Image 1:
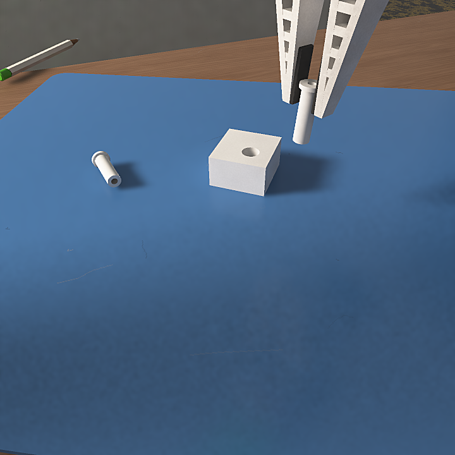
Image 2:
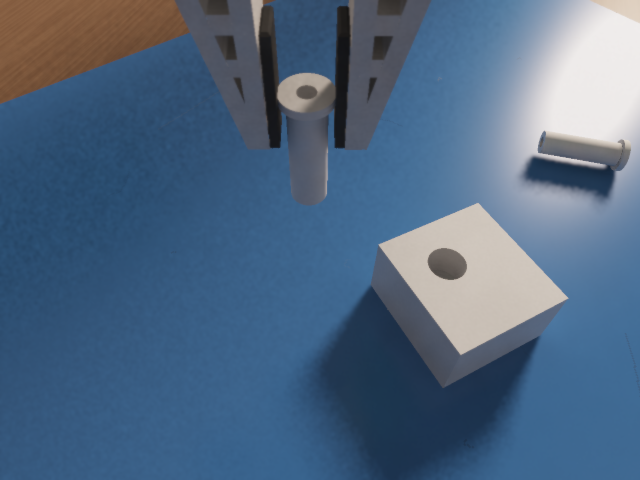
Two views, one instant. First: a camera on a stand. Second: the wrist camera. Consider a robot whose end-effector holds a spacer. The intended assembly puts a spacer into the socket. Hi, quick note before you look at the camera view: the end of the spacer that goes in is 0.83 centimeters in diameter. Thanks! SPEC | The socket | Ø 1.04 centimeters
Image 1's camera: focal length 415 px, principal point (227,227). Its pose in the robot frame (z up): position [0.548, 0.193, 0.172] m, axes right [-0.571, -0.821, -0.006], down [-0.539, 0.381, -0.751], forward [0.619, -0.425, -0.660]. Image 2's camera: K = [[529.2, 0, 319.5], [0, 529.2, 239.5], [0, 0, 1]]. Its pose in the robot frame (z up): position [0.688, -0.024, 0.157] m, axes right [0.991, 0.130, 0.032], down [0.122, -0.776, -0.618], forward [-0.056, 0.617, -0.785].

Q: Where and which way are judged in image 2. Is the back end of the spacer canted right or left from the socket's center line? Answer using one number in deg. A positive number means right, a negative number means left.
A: -1
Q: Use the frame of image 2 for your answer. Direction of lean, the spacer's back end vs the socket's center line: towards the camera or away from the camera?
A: Towards
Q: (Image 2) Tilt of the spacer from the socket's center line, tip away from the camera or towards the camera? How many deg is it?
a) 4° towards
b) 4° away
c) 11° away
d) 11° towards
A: b
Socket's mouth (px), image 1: (250,151)
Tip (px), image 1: (301,140)
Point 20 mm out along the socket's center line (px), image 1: (251,120)
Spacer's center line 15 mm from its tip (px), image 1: (306,111)
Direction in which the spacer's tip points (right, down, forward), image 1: [-0.06, 0.76, 0.65]
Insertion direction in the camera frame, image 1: [0.01, 0.75, 0.66]
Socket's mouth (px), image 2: (447,263)
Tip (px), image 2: (309,191)
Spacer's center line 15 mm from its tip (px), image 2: (307,144)
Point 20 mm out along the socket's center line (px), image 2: (466,213)
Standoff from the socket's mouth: 24 mm
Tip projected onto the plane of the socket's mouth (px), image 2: (307,253)
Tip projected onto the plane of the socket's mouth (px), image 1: (296,180)
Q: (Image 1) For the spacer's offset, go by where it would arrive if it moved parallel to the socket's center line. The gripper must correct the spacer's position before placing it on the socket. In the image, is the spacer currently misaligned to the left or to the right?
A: To the right
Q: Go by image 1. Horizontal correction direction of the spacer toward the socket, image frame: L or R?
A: L
